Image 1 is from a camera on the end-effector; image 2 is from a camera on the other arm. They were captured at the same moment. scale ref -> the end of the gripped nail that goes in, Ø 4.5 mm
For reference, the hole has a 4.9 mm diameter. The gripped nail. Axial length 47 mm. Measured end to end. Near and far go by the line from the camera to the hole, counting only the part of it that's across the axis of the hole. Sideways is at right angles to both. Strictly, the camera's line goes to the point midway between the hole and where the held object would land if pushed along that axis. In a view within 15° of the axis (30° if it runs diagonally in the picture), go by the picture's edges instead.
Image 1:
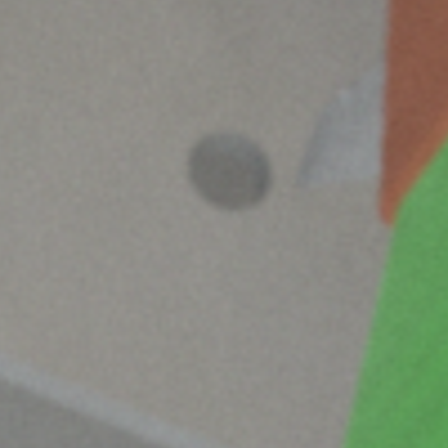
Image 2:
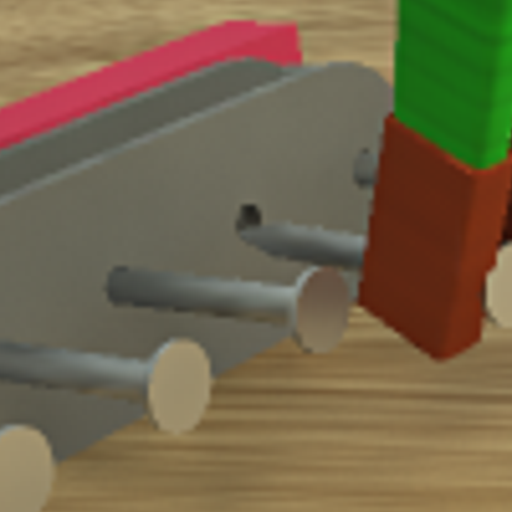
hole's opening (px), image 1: (229, 171)
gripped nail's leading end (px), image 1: (300, 183)
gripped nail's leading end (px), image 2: (241, 233)
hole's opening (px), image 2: (248, 223)
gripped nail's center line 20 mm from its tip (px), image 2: (350, 253)
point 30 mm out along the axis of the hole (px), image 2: (442, 243)
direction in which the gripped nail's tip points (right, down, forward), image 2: [-0.64, -0.30, 0.71]
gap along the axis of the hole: 1.9 mm
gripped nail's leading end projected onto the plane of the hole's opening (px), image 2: (229, 232)
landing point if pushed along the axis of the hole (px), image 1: (291, 197)
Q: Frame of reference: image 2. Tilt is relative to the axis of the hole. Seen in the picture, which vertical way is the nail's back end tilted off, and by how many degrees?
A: Down, 3°
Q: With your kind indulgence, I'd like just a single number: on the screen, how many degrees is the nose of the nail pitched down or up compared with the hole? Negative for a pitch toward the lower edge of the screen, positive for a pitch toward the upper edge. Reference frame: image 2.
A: +3°
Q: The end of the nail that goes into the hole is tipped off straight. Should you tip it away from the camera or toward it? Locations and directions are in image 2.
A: toward
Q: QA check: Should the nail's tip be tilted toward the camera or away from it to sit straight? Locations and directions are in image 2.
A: The tip should be tilted 9° toward the camera.
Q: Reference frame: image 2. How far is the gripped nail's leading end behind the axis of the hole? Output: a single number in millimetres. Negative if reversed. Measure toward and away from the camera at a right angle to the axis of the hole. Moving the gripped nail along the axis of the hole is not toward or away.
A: -3.6
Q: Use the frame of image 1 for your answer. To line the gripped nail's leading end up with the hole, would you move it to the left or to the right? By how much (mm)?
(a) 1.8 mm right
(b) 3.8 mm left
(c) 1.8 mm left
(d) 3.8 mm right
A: b
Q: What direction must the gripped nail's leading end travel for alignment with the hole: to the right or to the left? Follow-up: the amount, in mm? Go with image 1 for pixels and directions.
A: left, 3.8 mm
